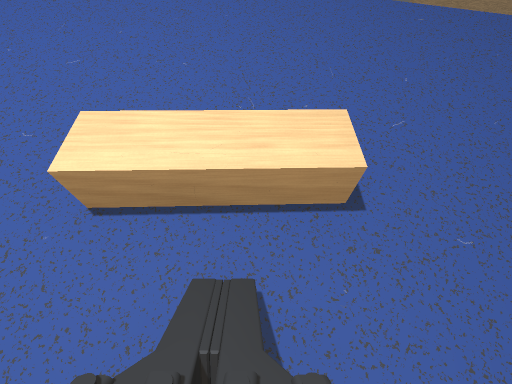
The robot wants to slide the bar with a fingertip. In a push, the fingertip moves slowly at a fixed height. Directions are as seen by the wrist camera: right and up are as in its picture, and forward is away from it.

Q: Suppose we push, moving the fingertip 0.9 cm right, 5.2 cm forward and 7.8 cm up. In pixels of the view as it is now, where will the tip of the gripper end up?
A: (251, 122)

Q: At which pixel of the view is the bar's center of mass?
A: (217, 158)

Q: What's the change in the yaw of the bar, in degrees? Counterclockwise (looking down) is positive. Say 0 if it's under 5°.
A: 32
